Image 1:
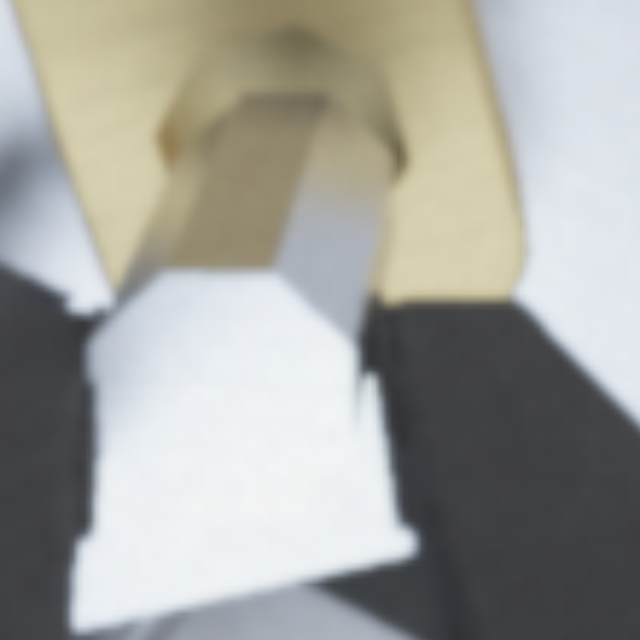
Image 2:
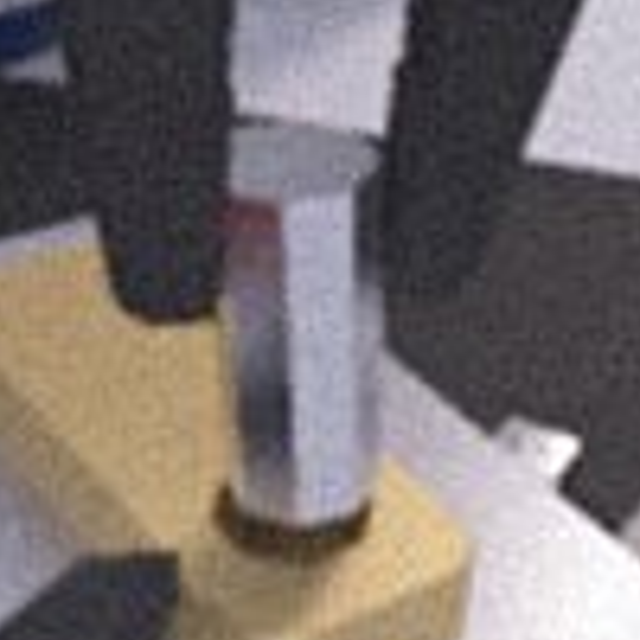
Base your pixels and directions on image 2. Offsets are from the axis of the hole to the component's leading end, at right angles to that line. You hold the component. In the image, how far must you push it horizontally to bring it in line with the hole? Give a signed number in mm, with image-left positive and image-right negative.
+0.8 mm

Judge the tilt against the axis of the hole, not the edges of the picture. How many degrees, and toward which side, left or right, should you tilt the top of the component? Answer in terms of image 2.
4 degrees, right

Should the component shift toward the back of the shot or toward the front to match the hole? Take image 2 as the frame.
Toward the back

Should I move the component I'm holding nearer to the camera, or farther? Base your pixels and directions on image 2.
I should move it farther.

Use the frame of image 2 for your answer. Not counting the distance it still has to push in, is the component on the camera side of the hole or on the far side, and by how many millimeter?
On the camera side, 1.1 mm.
